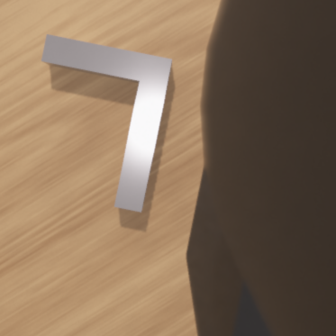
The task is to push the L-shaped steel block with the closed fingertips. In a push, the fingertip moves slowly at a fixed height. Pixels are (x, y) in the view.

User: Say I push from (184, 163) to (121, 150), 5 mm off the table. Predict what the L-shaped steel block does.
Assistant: It slides, and turns clockwise by about 20° (seen from above).
